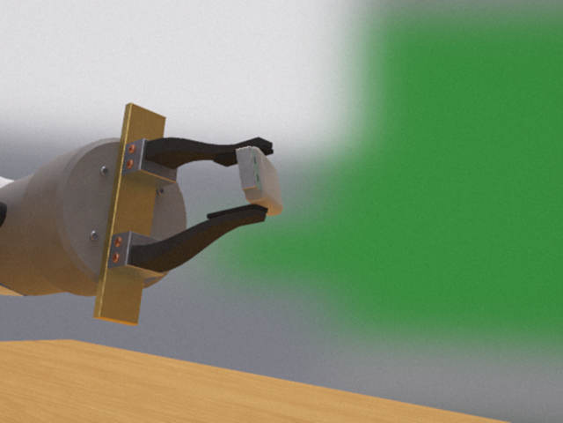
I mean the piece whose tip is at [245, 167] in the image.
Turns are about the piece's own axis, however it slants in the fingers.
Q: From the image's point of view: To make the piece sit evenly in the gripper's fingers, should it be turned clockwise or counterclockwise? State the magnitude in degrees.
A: Clockwise, 13°
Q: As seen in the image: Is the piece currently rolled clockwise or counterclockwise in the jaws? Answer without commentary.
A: Counterclockwise
